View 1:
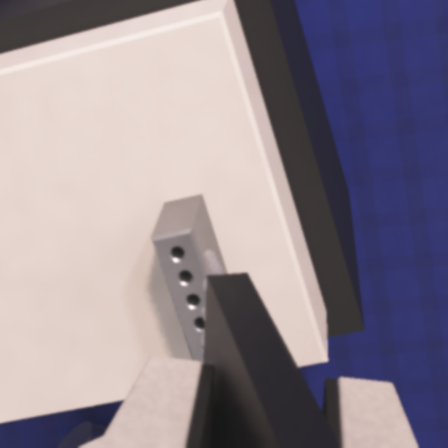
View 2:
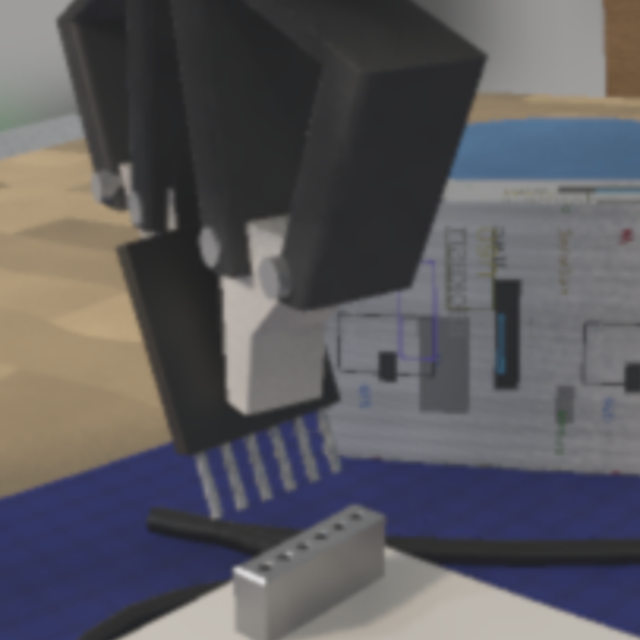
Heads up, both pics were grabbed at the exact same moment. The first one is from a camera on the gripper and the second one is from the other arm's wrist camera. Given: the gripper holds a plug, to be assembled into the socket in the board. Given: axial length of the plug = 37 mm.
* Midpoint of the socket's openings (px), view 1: (197, 312)
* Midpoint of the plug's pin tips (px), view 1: (206, 324)
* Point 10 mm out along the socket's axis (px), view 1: (184, 365)
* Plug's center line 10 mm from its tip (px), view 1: (224, 374)
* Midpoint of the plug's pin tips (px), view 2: (279, 493)
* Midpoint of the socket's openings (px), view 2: (312, 540)
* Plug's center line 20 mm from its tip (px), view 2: (236, 346)
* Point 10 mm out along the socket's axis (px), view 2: (311, 472)
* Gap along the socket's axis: 7.1 mm
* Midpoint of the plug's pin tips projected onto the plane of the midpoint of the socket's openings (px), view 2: (280, 541)
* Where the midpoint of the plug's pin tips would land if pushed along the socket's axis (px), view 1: (213, 289)
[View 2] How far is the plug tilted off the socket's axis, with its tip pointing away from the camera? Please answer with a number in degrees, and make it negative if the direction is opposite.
-14
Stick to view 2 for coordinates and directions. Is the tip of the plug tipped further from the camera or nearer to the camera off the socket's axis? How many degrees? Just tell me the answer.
14 degrees nearer
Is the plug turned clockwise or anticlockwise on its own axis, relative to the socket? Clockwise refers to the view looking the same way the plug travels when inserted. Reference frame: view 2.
Clockwise
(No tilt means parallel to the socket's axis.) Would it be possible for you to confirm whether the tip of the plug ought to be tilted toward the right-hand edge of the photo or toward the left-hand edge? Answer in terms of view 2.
It ought to be tilted toward the left-hand edge.
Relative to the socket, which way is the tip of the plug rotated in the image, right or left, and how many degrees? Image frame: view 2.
Right, 14 degrees
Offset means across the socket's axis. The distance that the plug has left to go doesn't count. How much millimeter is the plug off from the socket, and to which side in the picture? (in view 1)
1.5 mm to the right
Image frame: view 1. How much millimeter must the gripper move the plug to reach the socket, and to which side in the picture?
1.5 mm to the left
